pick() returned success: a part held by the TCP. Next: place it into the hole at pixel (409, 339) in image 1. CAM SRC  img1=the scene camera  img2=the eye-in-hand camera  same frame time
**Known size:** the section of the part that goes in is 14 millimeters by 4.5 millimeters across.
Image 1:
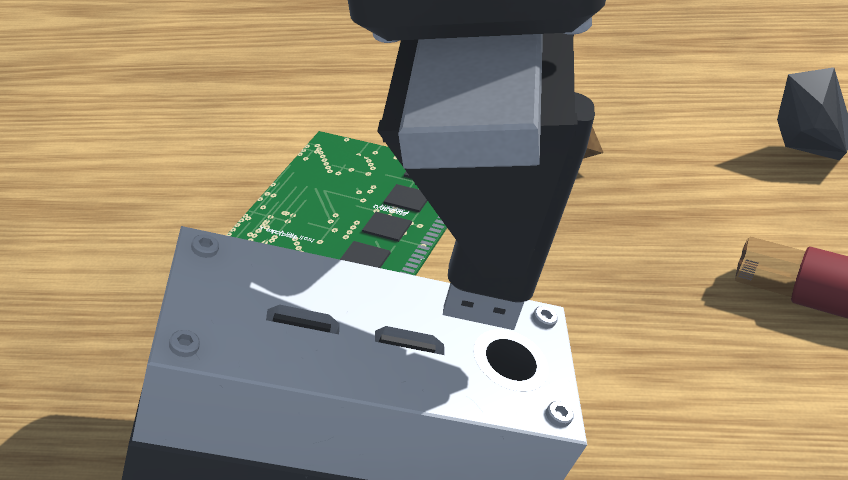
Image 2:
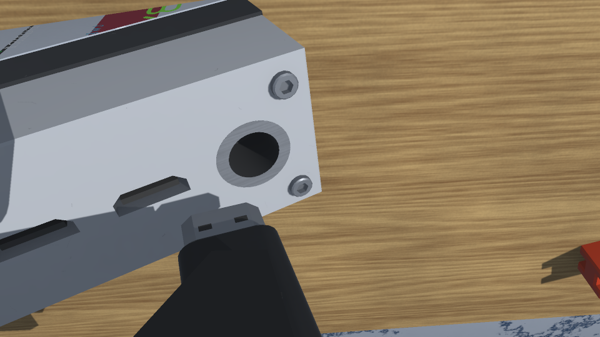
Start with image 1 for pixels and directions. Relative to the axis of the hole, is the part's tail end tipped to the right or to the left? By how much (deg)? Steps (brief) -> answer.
Leading end at (478, 315)
10 mm back along its center line: (491, 277)
If it were straight, that would be at (496, 279)
The difference has a component of 5.9 px to the left
At about 5.39 px/mm, that's 5.9 / 5.39 = 1.1 mm
Its tail end leans asin(1.1 / 10) = 6° that way, so its leading end points to the right
Answer: 6° left
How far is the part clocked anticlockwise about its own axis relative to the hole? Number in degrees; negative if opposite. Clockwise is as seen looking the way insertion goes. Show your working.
Across its leading end, its midline runs from (443, 308) to (514, 323)
Matched to the hole, that would run from (443, 311) to (513, 320)
So it's rolled about 7° clockwise
Answer: -7
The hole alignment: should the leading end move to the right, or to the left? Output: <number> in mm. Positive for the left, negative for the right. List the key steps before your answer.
Leading end at (478, 315), hole at (409, 339)
Gap along the axis ≈ 11.7 mm
Pushed straight in, it lands at (459, 354)
Its miss has a component of 51.1 px to the right
Scale that way ≈ 5.04 px/mm
Offset = 51.1 / 5.04 = 10.1 mm
Answer: 10.1
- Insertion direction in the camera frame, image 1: [-0.30, 0.72, 0.63]
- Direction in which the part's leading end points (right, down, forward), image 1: [-0.20, 0.76, 0.62]
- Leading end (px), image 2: (220, 217)
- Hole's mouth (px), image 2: (151, 194)
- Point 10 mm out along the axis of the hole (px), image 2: (160, 227)
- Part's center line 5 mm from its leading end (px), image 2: (225, 235)
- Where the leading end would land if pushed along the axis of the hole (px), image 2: (204, 180)
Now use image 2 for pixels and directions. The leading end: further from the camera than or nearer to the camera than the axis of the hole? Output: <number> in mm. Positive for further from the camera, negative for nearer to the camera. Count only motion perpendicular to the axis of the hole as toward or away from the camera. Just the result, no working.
1.1
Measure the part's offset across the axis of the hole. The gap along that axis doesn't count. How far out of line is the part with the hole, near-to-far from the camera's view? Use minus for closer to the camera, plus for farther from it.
+1.1 mm
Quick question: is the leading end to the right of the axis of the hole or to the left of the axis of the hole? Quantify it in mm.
10.3 mm right
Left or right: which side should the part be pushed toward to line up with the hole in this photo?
left
